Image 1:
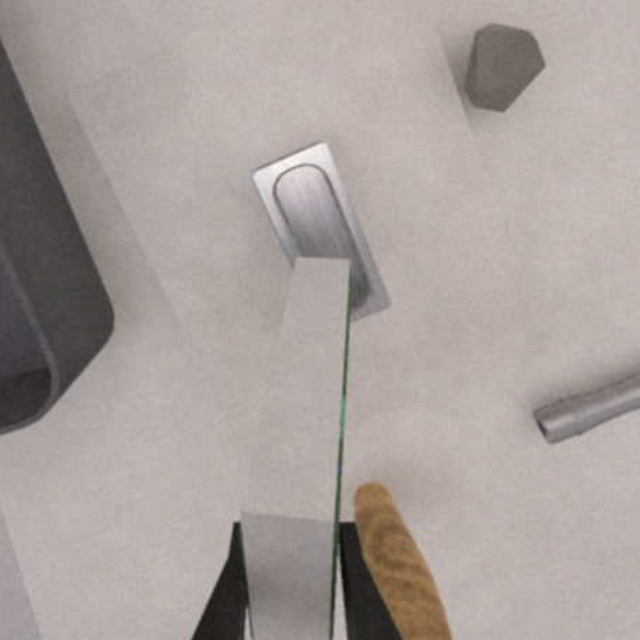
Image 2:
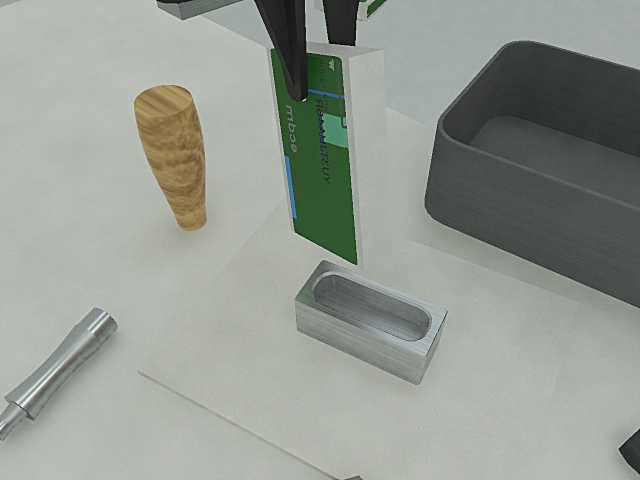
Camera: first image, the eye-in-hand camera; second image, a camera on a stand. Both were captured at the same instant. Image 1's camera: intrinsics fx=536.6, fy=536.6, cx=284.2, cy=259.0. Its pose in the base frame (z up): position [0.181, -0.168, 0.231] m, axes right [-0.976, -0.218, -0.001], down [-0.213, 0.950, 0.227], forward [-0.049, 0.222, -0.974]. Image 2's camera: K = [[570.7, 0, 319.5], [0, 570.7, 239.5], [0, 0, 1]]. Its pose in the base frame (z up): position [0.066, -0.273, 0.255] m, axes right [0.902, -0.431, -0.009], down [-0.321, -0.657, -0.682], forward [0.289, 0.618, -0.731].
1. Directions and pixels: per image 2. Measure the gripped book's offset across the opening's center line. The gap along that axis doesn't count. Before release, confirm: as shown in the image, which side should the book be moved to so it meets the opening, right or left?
Right
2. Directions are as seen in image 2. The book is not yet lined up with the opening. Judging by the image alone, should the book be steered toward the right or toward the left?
Toward the right
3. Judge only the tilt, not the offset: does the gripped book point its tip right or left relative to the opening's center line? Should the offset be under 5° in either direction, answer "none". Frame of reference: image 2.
Right
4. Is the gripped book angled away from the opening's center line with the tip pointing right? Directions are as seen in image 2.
Yes
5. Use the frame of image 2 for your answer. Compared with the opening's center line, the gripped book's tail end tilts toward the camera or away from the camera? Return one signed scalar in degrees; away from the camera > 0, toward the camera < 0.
19
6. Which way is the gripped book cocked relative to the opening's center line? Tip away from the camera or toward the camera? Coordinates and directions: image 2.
Toward
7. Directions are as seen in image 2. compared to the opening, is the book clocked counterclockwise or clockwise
clockwise
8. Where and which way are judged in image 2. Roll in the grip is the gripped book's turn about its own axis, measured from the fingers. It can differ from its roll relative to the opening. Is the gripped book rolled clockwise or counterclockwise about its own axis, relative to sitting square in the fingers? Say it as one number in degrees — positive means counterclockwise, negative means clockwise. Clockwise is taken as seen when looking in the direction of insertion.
1
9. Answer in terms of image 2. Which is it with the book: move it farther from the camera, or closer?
Move it closer to the camera, 20.9 mm.
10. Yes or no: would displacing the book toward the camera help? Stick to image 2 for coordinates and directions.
Yes
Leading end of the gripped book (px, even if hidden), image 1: (321, 328)
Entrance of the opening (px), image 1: (323, 241)
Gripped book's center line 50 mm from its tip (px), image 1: (308, 442)
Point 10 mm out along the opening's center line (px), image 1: (325, 247)
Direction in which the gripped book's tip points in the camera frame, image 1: [0.13, -0.52, 0.84]
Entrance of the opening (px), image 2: (370, 304)
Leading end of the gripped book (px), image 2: (338, 241)
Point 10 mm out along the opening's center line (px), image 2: (371, 291)
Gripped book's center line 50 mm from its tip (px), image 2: (328, 143)
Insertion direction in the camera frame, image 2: [0.01, 0.68, 0.73]
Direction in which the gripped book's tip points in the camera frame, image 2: [0.10, 0.88, 0.46]
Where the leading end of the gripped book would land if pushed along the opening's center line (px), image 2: (337, 269)
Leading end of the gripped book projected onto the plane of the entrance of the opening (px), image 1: (318, 309)
